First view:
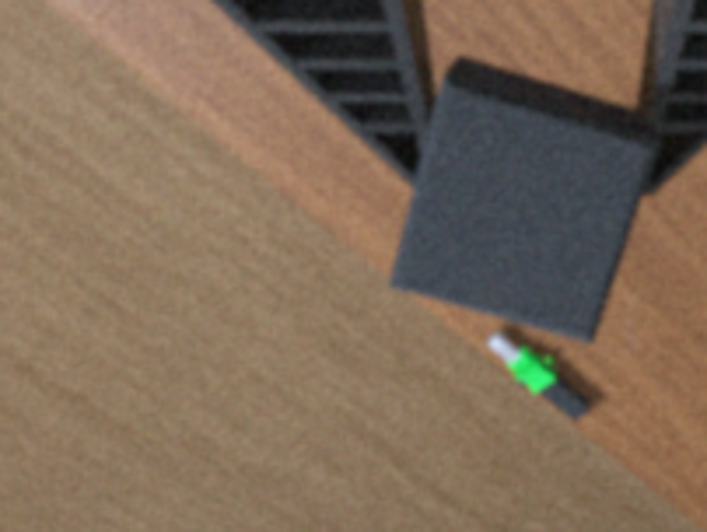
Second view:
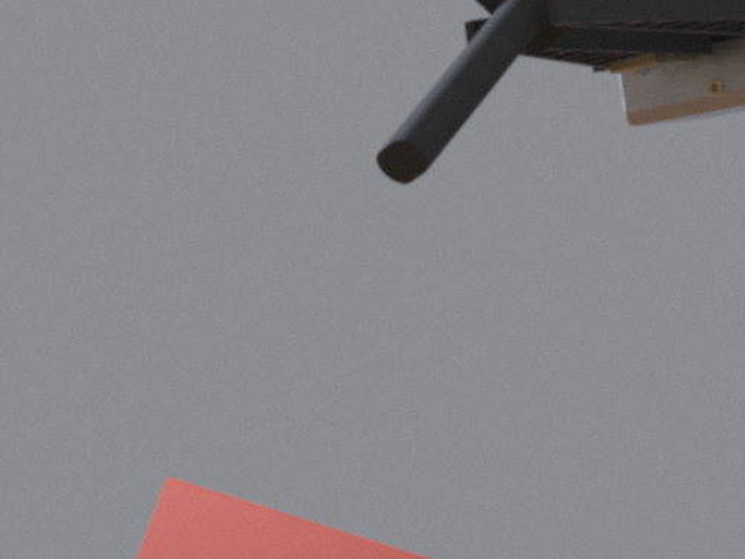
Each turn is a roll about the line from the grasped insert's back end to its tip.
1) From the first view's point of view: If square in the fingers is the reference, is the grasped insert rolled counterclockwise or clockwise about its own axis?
clockwise

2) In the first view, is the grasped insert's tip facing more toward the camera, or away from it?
away

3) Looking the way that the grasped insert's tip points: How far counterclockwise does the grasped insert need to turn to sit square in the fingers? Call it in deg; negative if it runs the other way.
17
